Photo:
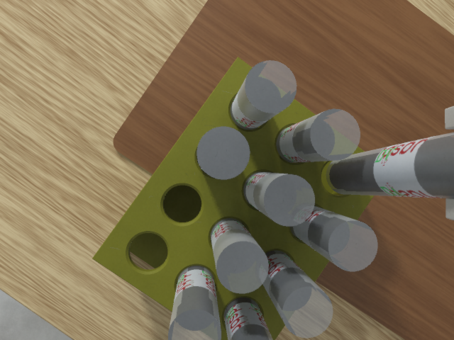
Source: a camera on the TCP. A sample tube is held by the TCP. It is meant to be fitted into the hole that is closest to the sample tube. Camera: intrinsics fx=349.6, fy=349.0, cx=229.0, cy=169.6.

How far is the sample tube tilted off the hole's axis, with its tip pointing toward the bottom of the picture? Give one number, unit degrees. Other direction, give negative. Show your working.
Tip at (343, 175)
50 mm back along its center line: (386, 171)
If it were straight, that would be at (386, 178)
The difference has a component of 6.3 px toward the top of the picture
At about 2.05 px/mm, that's 6.3 / 2.05 = 3.1 mm
Its back end leans asin(3.1 / 50) = 4° that way, so its tip points toward the bottom of the picture
Answer: 4

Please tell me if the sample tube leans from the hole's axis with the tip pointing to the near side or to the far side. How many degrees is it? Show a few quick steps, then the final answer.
If it were straight, the sample tube would be seen about 23° from end-on
It's seen about 23° from end-on
Its back end leans 23 - 23 = 0°
Answer: 0 deg
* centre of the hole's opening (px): (340, 177)
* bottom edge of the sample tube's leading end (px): (342, 192)
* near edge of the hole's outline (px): (322, 175)
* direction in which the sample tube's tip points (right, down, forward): [-0.09, 0.05, 0.99]
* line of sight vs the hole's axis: 23 deg
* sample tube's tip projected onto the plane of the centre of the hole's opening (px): (338, 175)
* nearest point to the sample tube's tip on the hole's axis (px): (345, 177)
